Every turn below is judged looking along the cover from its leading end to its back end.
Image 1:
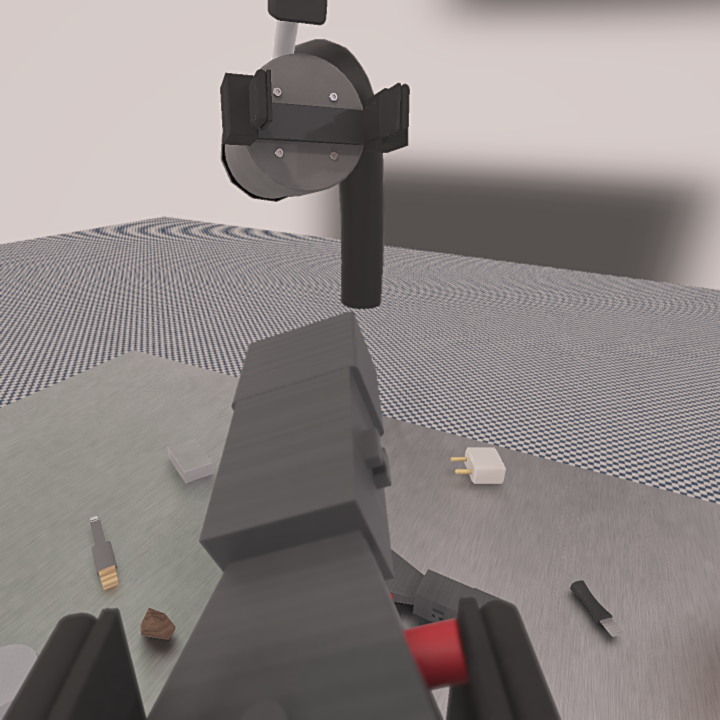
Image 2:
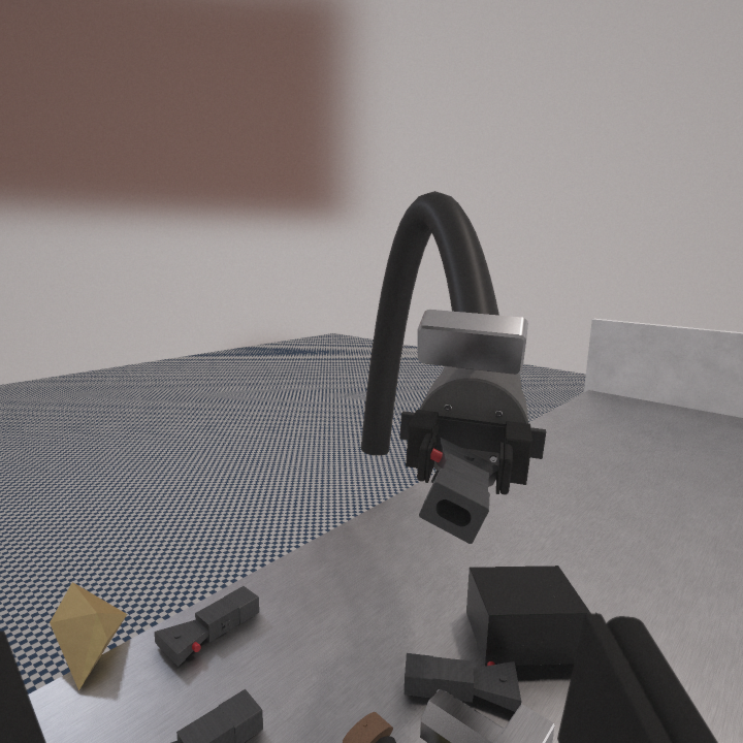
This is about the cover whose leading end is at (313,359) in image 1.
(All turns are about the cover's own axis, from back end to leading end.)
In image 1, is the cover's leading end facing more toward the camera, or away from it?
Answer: away
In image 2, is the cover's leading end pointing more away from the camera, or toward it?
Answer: toward
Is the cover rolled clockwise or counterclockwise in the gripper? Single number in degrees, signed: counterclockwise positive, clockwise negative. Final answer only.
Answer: -19
